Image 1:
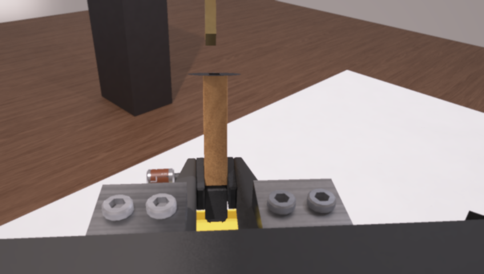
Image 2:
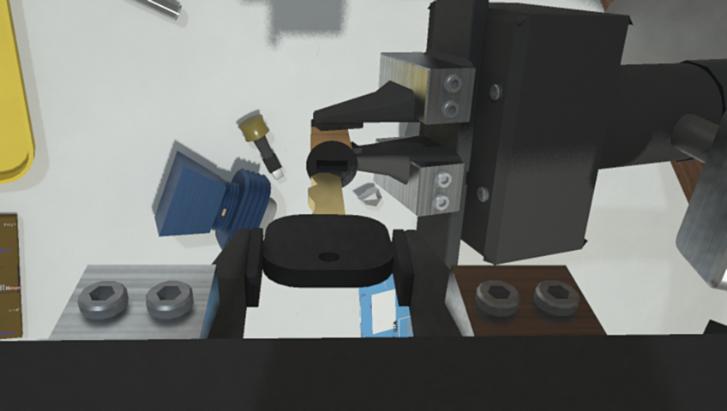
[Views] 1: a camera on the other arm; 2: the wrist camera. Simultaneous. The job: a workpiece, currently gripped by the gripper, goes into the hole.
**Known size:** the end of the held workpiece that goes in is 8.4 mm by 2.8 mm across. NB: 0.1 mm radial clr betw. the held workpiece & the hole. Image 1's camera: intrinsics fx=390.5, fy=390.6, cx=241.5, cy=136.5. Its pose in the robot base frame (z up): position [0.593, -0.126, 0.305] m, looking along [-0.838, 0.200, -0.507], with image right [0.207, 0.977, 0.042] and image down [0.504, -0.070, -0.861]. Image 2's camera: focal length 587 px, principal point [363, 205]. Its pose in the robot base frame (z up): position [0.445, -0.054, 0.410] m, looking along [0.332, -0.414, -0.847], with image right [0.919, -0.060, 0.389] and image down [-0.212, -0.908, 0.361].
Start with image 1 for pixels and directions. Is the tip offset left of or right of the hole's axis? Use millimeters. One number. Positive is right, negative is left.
-1.0
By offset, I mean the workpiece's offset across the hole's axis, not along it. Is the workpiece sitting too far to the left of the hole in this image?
Yes
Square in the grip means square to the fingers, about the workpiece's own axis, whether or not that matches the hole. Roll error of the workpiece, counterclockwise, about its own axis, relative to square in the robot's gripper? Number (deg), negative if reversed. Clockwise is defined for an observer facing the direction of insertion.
0
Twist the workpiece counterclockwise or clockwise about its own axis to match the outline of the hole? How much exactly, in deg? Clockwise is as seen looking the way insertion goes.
0°
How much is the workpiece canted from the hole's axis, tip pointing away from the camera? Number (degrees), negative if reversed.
0
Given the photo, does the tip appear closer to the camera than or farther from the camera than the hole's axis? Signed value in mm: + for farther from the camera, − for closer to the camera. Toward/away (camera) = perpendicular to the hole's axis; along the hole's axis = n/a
2.3
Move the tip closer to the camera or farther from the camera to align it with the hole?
Closer
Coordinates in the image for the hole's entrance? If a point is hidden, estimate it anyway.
[214, 74]
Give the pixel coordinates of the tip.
[210, 45]
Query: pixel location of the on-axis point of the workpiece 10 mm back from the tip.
[210, 7]
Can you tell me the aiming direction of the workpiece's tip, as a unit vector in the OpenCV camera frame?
[0.00, 0.98, 0.21]
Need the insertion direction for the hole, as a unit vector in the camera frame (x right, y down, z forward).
[-0.01, 0.98, 0.21]
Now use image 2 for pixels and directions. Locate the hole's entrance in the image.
[332, 165]
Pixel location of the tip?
[324, 177]
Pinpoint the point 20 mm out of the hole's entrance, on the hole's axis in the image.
[334, 191]
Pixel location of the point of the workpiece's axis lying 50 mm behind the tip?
[329, 268]
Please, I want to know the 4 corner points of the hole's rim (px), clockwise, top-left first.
[316, 160], [347, 160], [347, 171], [316, 170]
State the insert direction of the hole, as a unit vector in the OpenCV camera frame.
[-0.08, -0.38, 0.92]
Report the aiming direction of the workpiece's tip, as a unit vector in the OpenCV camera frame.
[-0.08, -0.38, 0.92]
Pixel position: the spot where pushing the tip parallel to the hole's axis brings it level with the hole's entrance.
[323, 168]
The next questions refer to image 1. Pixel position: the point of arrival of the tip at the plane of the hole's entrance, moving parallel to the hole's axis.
[210, 73]
